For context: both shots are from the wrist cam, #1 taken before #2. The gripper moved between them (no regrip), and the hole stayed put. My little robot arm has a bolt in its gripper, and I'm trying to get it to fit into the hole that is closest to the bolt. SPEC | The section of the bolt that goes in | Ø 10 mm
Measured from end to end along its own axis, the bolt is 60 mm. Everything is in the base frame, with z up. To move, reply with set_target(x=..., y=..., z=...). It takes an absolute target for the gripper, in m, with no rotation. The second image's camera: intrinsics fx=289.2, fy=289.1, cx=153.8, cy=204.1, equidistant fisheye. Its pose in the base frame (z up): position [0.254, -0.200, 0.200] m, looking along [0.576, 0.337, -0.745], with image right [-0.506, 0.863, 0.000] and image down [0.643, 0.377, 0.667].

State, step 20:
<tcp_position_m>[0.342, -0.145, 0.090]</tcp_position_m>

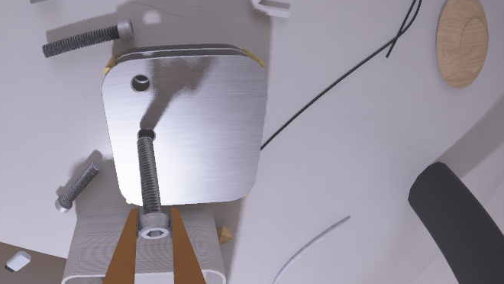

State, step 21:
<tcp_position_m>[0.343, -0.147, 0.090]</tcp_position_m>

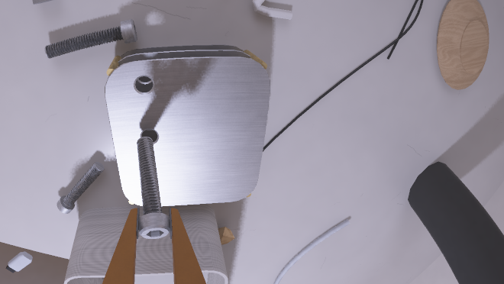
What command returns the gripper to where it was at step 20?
set_target(x=0.342, y=-0.145, z=0.090)
